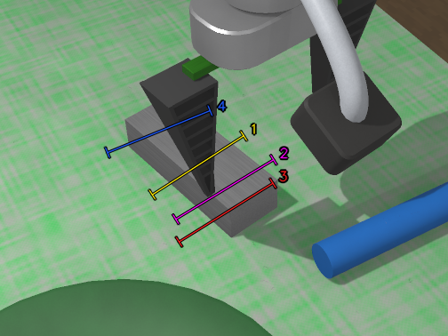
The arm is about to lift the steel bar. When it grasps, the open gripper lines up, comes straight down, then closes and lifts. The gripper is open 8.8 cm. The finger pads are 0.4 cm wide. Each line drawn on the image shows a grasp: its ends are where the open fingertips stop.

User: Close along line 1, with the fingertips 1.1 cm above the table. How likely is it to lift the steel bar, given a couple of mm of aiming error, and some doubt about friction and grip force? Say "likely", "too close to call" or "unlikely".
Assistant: likely
